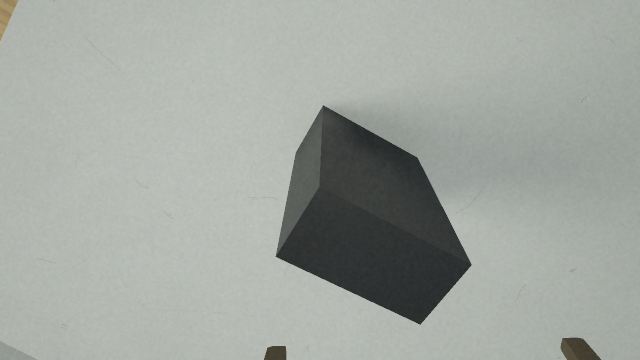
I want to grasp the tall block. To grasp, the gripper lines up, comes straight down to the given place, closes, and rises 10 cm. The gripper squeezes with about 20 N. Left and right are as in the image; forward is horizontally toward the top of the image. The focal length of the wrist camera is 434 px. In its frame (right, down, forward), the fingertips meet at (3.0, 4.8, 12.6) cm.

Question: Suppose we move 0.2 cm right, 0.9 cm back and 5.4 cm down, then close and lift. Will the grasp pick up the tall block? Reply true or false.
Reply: false
